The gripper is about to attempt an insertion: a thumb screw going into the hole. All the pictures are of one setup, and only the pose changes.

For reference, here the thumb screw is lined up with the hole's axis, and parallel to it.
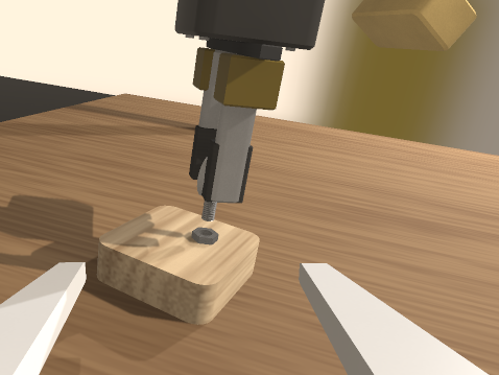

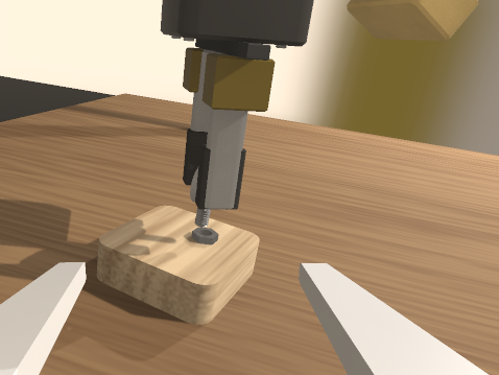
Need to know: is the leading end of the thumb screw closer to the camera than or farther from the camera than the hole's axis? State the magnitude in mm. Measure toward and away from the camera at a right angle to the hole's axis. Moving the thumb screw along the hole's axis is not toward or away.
closer, 9.1 mm
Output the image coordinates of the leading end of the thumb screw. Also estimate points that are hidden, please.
(201, 224)
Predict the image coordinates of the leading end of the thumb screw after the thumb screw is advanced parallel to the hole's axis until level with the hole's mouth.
(199, 238)

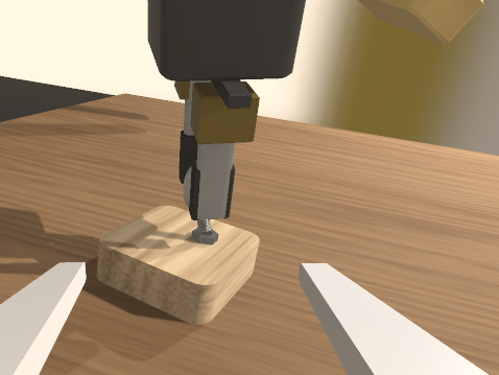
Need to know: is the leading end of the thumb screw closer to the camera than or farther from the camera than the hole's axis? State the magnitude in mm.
closer, 2.6 mm
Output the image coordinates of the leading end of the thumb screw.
(204, 229)
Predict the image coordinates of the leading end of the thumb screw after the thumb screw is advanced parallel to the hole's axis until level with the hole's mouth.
(203, 234)

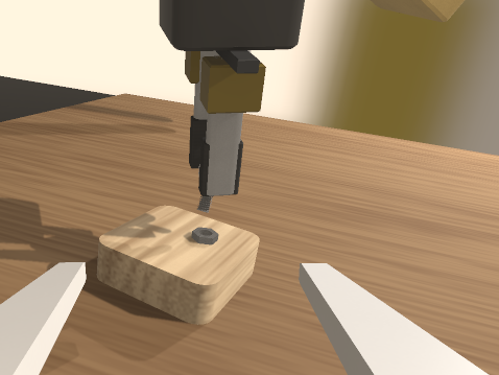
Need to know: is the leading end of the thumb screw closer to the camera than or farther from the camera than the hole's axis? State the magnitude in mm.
farther, 2.1 mm
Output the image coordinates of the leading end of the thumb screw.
(202, 210)
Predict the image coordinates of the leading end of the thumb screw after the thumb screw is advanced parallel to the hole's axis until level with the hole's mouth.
(199, 230)

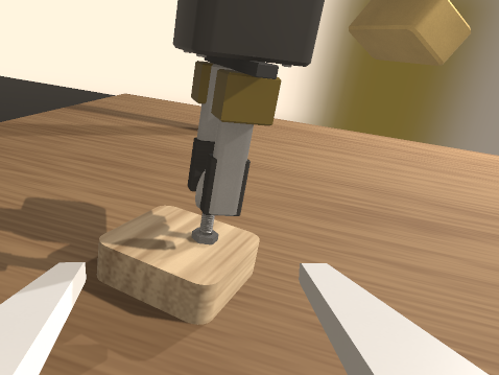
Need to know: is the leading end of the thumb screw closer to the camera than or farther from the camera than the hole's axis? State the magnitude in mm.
0.0 mm
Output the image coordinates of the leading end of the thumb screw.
(205, 230)
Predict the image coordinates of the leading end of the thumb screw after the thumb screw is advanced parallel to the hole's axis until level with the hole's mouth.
(205, 232)

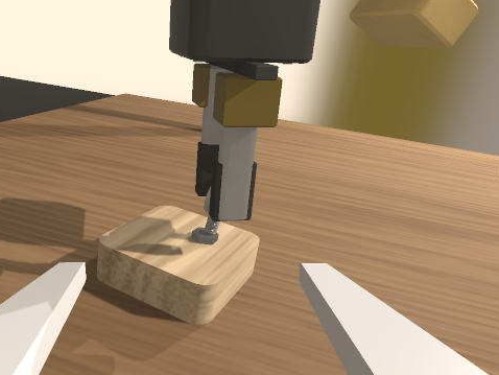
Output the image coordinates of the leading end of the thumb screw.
(210, 230)
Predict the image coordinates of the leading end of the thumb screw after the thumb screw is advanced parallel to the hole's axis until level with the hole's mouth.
(210, 233)

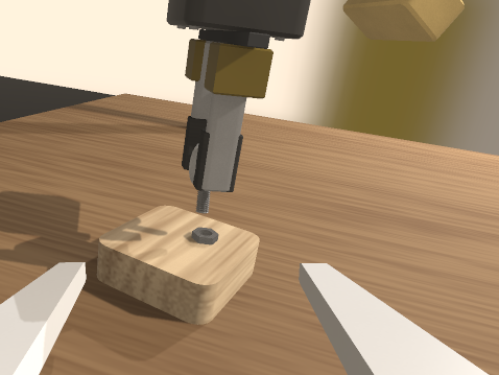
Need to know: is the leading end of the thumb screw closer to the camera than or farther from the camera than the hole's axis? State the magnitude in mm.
closer, 1.4 mm
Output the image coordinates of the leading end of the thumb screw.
(202, 212)
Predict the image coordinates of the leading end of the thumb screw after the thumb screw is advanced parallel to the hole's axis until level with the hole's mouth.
(198, 232)

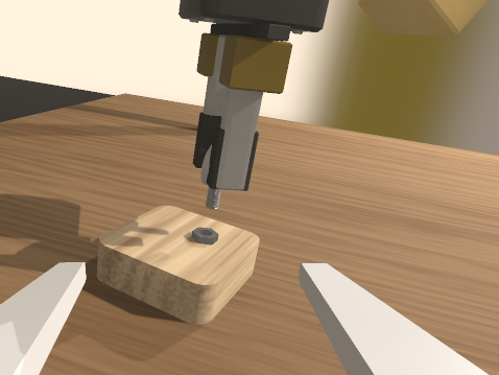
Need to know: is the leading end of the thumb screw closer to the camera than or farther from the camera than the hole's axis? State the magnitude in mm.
farther, 0.4 mm
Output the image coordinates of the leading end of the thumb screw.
(212, 206)
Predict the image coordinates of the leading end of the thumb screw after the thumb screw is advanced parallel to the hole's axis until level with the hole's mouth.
(207, 232)
